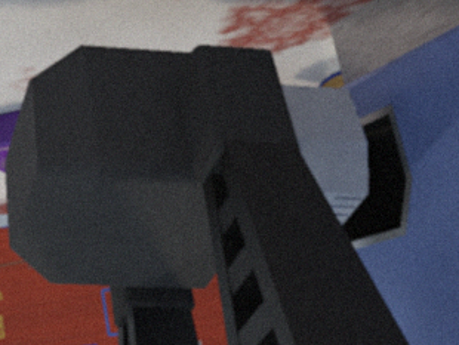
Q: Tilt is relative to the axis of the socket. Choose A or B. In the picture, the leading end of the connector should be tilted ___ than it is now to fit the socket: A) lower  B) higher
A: B
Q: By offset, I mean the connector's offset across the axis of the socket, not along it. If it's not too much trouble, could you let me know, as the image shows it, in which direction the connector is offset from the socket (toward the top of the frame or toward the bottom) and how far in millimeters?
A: Toward the top of the frame, 1.1 mm
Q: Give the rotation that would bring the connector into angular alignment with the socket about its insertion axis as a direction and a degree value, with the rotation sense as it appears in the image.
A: clockwise 19 deg
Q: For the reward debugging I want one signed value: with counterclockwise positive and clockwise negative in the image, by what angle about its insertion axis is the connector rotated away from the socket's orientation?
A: 19°
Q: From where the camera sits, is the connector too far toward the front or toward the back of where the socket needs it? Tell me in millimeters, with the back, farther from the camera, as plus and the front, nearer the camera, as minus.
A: -1.1 mm
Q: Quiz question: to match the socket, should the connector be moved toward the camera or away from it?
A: Away from it
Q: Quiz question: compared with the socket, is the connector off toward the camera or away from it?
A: Toward it
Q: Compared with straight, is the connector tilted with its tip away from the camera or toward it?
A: It's tilted with its tip toward the camera.
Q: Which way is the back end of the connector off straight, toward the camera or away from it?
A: Away from the camera, by 8°.
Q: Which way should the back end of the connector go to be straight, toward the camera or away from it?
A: Toward the camera, by 8°.
